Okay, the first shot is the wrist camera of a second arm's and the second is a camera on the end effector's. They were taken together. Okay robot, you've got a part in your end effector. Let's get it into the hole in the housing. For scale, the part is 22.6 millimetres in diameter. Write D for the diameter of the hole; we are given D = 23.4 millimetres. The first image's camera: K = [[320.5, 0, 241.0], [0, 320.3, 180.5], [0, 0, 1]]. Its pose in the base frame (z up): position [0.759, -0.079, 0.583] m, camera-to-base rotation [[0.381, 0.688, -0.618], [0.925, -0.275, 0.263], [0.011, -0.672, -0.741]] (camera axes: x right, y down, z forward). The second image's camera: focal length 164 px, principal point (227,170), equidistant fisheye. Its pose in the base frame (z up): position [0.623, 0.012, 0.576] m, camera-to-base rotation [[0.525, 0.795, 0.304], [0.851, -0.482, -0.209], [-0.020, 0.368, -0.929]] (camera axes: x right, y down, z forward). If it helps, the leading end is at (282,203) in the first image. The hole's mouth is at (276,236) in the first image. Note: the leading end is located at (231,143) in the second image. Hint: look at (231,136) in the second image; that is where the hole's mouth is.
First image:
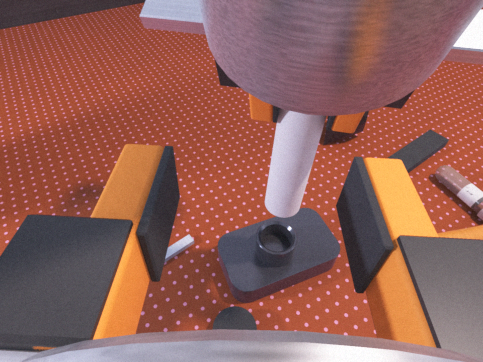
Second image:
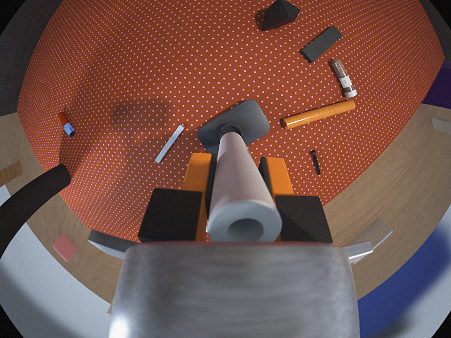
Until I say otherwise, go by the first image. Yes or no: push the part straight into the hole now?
Yes. It's lined up and straight, so push it straight in.
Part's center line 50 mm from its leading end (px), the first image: (295,144)
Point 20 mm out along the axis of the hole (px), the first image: (279,220)
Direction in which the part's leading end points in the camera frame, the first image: [-0.04, 0.67, 0.75]
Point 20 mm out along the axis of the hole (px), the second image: (231,139)
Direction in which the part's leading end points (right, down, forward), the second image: [-0.01, -0.37, 0.93]
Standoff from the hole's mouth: 39.3 mm
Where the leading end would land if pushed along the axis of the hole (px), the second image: (231,136)
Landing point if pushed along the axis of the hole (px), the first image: (276,236)
